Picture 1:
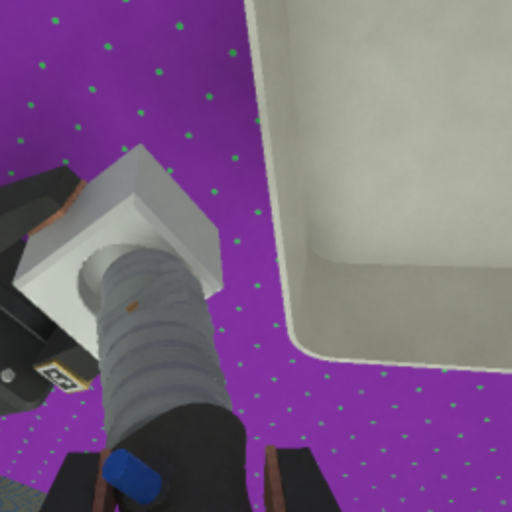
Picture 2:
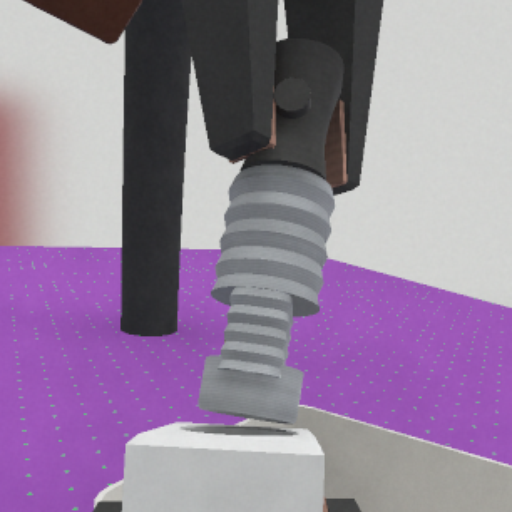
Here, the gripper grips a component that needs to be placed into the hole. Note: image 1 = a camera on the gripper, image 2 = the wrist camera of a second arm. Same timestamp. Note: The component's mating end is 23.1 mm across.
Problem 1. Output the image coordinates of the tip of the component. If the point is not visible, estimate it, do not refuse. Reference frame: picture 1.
(145, 284)
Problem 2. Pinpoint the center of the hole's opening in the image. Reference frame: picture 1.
(126, 286)
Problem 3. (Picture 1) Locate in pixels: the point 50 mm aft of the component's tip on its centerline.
(170, 429)
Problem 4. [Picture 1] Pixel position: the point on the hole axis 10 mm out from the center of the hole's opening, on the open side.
(123, 309)
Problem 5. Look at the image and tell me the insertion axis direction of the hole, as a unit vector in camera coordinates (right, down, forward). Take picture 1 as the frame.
[0.00, -0.53, 0.85]
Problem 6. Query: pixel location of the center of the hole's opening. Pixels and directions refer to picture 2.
(238, 430)
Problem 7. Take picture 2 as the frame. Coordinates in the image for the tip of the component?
(246, 416)
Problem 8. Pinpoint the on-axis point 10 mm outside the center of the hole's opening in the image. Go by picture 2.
(240, 385)
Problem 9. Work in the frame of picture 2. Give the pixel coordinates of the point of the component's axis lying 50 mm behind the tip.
(279, 212)
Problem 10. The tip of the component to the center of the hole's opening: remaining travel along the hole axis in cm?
0.3 cm
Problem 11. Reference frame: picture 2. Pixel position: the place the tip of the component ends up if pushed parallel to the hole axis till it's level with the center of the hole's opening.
(245, 428)
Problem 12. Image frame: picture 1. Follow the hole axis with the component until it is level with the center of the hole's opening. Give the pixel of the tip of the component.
(145, 277)
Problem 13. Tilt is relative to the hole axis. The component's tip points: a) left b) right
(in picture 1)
a
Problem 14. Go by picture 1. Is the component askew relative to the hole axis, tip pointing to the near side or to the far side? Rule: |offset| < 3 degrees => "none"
none
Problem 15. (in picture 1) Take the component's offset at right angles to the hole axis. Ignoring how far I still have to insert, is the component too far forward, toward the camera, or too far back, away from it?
It's too far forward.
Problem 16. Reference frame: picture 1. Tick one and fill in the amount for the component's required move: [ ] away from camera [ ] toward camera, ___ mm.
Away from camera, 3 mm
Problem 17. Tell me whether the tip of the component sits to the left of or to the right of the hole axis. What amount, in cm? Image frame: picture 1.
Right, 0.5 cm
